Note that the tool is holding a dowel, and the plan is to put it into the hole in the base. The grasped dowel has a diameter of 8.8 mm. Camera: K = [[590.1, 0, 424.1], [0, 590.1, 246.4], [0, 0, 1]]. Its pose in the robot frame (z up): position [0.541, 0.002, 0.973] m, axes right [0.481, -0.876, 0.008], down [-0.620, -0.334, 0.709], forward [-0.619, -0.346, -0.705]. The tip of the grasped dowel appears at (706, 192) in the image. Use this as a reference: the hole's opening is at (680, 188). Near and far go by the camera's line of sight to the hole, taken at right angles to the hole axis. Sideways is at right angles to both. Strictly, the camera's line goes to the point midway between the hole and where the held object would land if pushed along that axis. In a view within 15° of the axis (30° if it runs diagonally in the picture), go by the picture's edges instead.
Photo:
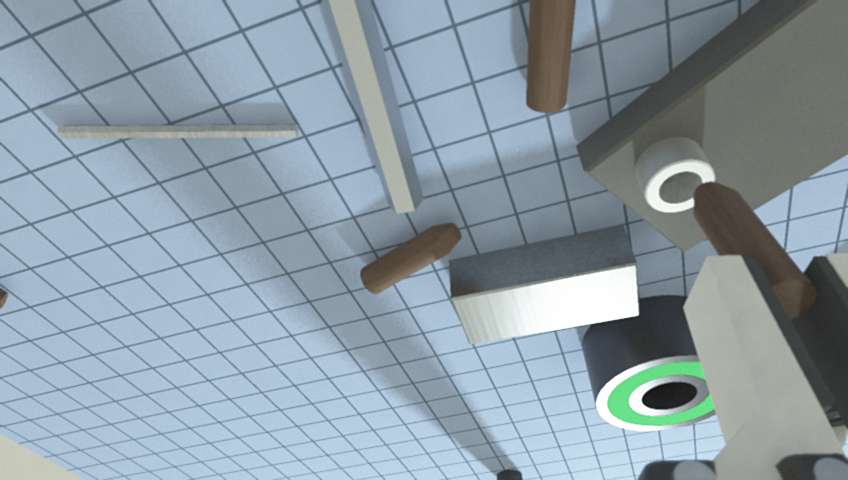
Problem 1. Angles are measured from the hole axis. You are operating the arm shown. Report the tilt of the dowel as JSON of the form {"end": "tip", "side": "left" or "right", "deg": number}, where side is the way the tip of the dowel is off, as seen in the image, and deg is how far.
{"end": "tip", "side": "left", "deg": 4.4}
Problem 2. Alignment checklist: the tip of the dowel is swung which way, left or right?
left
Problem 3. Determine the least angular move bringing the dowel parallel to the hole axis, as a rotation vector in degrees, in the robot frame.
[4, -7, 0]
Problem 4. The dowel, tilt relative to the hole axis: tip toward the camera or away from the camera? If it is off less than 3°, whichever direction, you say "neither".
Away
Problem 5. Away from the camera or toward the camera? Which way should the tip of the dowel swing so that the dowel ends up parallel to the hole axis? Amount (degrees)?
Toward, 6.4°
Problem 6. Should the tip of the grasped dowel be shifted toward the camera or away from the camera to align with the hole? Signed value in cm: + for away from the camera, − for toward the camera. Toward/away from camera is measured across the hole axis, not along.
0.68
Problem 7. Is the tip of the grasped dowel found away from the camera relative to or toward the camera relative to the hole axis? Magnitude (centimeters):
Toward, 0.68 cm
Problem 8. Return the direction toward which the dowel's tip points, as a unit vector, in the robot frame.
[-0.12, -0.07, -0.99]
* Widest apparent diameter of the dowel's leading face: 29 px
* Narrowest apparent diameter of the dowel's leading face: 20 px
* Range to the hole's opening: 14.1 cm
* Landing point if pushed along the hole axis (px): (688, 158)
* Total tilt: 7.7°
